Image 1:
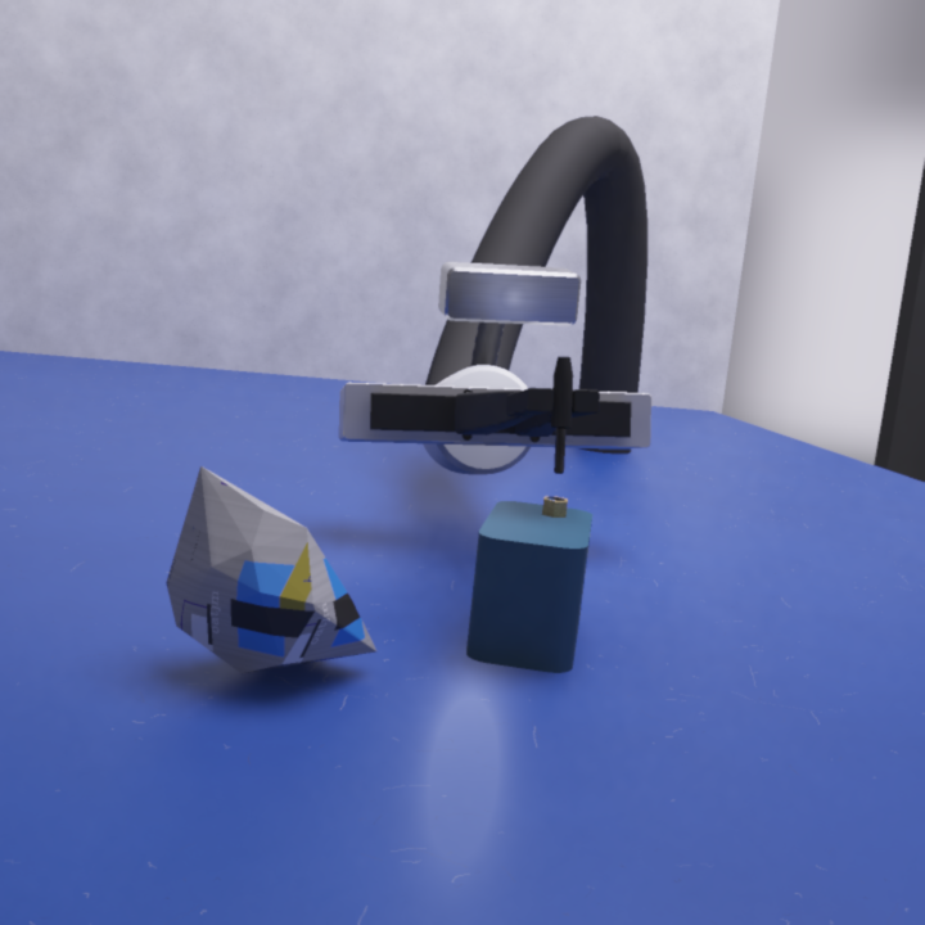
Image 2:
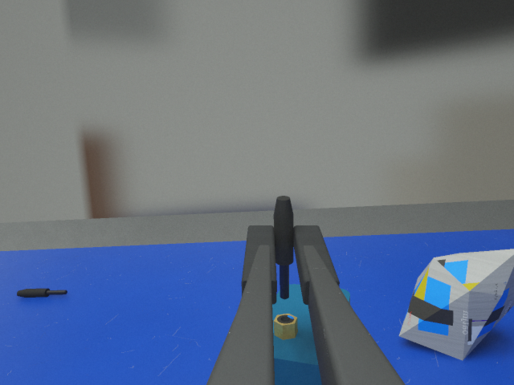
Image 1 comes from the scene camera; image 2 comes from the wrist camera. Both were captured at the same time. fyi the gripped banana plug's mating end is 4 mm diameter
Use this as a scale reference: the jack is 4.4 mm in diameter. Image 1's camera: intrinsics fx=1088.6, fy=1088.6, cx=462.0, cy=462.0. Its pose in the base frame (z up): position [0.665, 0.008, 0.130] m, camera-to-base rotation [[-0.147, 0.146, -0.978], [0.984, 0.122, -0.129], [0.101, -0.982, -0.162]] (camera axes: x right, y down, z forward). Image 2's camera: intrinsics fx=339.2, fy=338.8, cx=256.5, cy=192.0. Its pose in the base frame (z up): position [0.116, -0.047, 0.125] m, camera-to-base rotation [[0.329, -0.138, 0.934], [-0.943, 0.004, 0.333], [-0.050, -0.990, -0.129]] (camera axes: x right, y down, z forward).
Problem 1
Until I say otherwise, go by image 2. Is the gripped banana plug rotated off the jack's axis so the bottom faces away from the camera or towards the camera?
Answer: Away
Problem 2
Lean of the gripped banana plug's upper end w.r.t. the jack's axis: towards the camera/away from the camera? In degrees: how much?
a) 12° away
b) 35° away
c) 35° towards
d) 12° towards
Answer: d
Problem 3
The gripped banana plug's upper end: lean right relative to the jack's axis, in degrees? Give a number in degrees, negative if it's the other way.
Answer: 1
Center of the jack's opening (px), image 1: [555, 498]
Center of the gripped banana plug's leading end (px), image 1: [558, 473]
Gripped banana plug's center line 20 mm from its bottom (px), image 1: [561, 422]
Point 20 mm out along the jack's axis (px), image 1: [561, 448]
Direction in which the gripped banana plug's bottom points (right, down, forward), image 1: [-0.05, 1.00, -0.04]
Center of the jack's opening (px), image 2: [285, 319]
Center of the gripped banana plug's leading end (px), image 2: [284, 297]
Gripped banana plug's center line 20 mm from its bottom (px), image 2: [284, 256]
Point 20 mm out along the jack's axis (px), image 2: [283, 274]
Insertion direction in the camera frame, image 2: [0.05, 0.99, 0.13]
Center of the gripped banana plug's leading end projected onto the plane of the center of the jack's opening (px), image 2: [285, 319]
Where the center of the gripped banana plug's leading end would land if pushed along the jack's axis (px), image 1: [556, 498]
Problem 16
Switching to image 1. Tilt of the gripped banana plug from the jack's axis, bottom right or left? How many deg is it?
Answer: 4° right
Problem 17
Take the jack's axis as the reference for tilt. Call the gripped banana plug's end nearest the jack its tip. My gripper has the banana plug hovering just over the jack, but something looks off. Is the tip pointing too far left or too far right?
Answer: Too far right.
